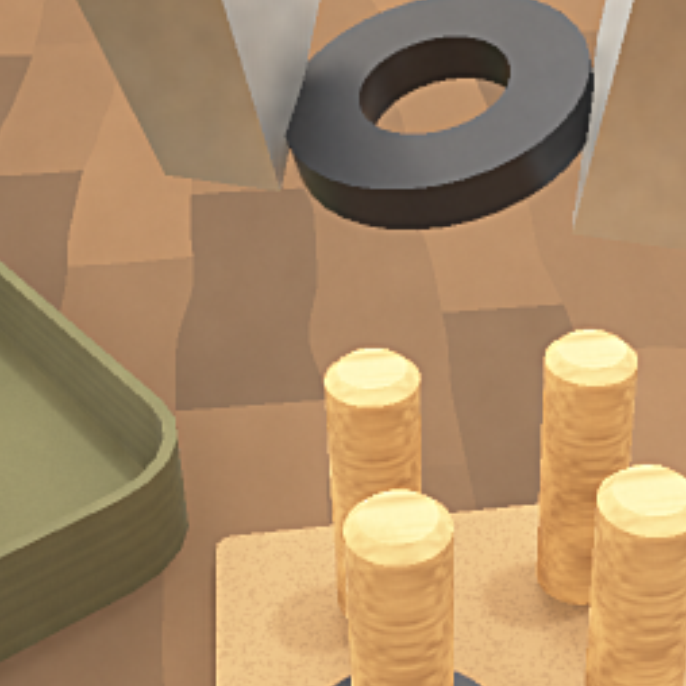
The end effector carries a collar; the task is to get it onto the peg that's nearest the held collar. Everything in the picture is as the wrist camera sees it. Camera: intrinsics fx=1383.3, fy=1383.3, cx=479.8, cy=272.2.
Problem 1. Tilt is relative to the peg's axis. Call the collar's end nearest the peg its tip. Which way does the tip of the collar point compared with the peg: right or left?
Right
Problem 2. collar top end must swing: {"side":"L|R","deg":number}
{"side":"R","deg":13}
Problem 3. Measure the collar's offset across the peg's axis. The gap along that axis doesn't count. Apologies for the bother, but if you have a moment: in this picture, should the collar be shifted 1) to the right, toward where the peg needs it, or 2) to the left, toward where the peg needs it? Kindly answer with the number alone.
2
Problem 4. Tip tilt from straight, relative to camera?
13° away from the camera.
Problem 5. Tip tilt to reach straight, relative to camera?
13° toward the camera.
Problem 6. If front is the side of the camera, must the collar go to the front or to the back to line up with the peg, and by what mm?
To the back, 9.3 mm.
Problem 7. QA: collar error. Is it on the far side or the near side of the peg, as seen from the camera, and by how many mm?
Near side, 9.3 mm
